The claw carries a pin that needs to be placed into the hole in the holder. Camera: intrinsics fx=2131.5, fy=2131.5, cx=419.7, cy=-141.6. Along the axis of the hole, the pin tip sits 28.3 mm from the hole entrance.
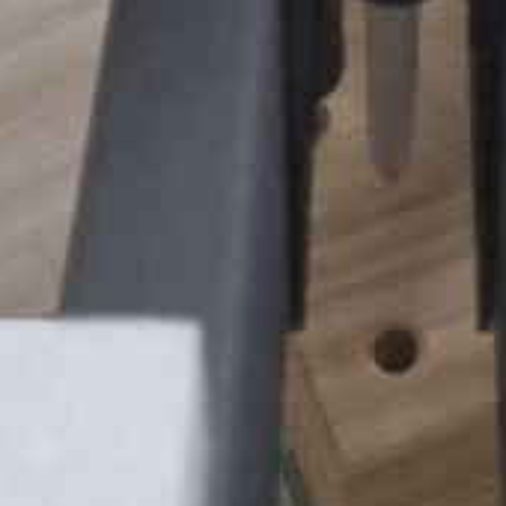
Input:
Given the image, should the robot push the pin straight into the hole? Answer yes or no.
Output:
No. Move the pin 4.6 mm closer to the camera. Then guide it straight in.
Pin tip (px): [392, 180]
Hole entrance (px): [395, 348]
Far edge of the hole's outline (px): [395, 325]
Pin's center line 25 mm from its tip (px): [393, 45]
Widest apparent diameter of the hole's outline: 47 px
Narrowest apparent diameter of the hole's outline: 46 px
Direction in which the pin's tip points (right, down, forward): [-0.01, 0.49, 0.87]
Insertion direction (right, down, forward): [-0.01, 0.49, 0.87]
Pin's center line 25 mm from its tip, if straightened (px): [393, 45]
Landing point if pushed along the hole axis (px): [391, 296]
